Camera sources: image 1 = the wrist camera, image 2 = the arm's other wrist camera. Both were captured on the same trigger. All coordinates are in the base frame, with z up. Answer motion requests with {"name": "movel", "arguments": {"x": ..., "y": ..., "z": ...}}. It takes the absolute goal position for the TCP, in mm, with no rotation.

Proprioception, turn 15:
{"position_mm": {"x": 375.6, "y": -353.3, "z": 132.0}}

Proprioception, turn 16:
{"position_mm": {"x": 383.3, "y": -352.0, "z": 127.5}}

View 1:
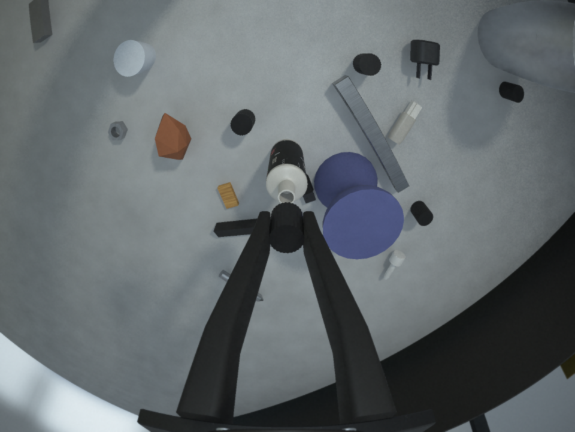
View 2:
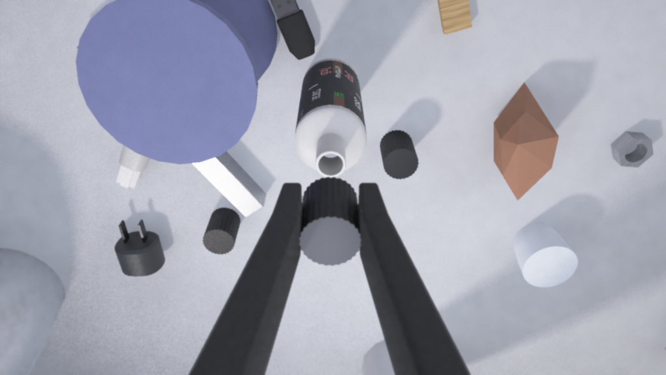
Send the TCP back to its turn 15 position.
{"name": "movel", "arguments": {"x": 375.6, "y": -353.3, "z": 132.0}}
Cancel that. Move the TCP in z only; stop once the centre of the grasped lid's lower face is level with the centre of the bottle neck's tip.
{"name": "movel", "arguments": {"x": 383.3, "y": -352.0, "z": 101.5}}
